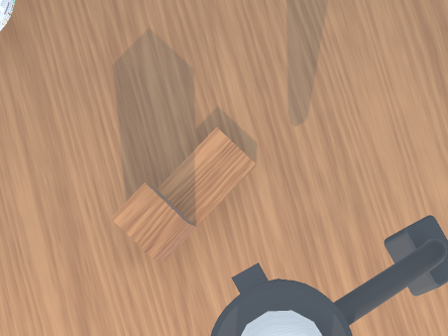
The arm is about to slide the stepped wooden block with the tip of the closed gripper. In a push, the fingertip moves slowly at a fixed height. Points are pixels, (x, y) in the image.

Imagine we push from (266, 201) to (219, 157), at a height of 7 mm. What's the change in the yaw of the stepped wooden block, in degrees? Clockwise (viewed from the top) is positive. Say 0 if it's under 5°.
-23
